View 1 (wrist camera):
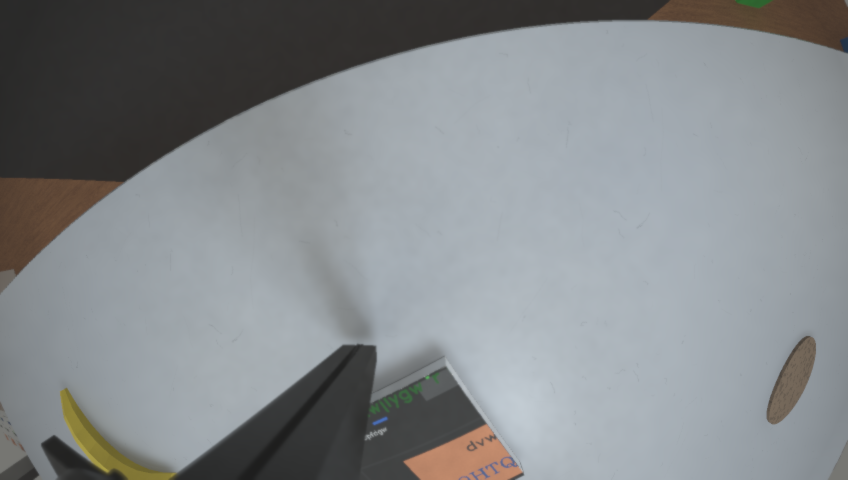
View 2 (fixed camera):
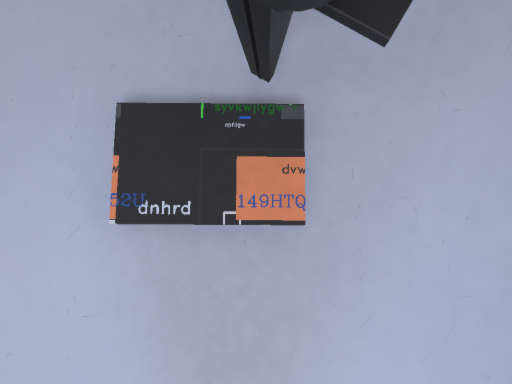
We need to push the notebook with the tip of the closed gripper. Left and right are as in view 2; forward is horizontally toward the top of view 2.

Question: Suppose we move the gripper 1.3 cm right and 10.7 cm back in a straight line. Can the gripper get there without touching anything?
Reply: No.
